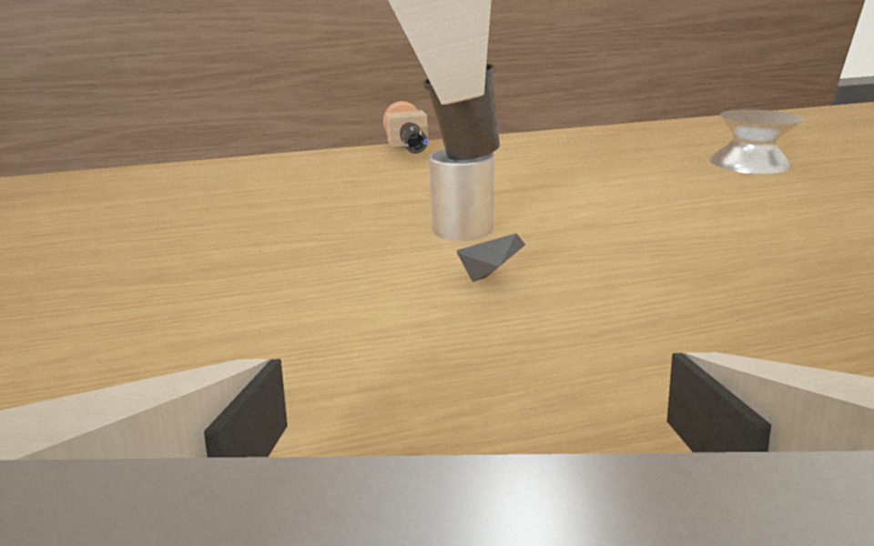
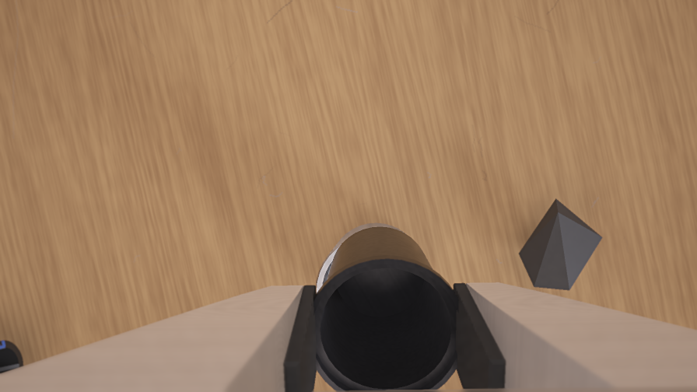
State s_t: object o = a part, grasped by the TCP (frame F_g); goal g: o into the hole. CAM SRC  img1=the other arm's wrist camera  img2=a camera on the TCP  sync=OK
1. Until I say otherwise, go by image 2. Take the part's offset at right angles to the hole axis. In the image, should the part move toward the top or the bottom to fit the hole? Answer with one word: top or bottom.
bottom

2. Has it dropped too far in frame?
No

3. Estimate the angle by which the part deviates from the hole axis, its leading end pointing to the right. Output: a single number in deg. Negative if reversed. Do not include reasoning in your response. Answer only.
-3

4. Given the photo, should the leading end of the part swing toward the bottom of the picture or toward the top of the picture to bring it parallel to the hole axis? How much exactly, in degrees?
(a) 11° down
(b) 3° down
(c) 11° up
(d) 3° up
a

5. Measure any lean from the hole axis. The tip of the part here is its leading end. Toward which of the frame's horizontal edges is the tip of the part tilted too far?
Toward the top edge
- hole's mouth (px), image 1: (461,154)
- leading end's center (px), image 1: (473,150)
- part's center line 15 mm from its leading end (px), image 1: (466,115)
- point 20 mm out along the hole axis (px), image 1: (460,107)
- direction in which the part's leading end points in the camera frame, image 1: [0.22, 0.83, 0.51]
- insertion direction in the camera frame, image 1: [0.04, 0.88, 0.48]
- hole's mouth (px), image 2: (373,292)
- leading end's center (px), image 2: (379,273)
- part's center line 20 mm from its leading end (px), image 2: (383,308)
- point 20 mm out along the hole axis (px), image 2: (370,313)
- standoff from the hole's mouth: 2.3 mm
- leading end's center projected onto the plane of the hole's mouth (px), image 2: (379,271)
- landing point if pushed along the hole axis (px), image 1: (473,155)
